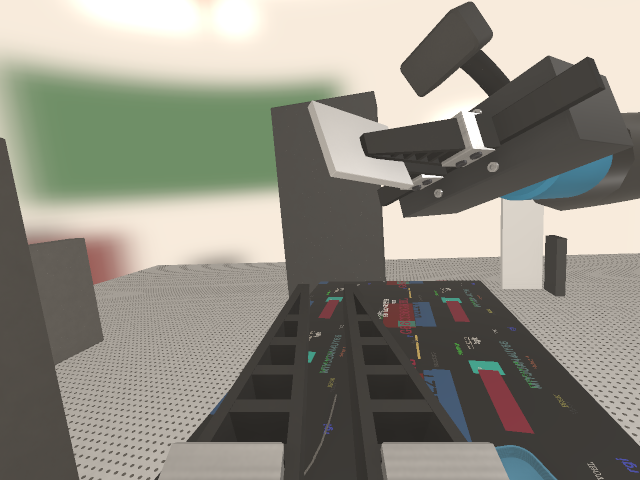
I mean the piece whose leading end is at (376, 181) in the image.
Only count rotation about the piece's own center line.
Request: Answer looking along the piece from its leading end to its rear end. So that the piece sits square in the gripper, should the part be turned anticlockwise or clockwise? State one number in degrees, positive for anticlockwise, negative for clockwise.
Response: 9
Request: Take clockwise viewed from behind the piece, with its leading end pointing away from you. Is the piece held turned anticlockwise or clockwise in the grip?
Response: anticlockwise
